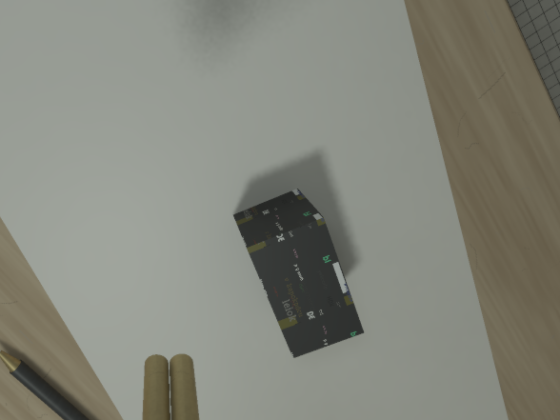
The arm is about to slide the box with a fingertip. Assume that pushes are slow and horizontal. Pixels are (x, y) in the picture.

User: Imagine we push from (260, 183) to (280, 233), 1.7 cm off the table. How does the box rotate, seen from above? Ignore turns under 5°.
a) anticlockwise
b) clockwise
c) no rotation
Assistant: c
